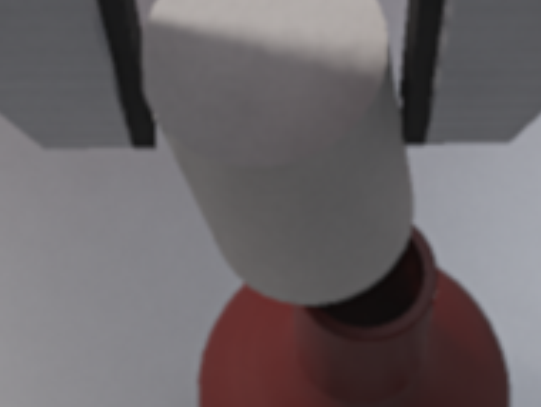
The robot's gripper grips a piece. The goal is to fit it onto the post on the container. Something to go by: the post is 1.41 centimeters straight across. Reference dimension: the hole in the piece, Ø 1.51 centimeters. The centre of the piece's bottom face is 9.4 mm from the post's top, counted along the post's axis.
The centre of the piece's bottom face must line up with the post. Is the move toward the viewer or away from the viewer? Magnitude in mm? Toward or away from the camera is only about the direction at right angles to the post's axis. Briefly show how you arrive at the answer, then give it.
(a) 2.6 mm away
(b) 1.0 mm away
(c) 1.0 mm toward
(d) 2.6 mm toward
Lower end at x=313, y=209, post at x=364, y=271
Gap along the axis ≈ 9.4 mm
Pushed straight on, it lands at x=313, y=258
Its miss has a component of 10.0 px away from the viewer
Scale that way ≈ 9.85 px/mm
Offset = 10.0 / 9.85 = 1.0 mm
Final answer: c
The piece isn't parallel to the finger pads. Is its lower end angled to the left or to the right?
right
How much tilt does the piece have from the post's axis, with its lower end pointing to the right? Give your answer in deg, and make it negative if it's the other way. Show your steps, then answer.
Lower end at x=313, y=209
20 mm back along its center line: x=270, y=75
If it were straight, that would be at x=311, y=78
The difference has a component of 41.6 px to the left
At about 13.64 px/mm, that's 41.6 / 13.64 = 3.0 mm
Its rear end leans asin(3.0 / 20) = 9° that way, so its lower end points to the right
Final answer: +9
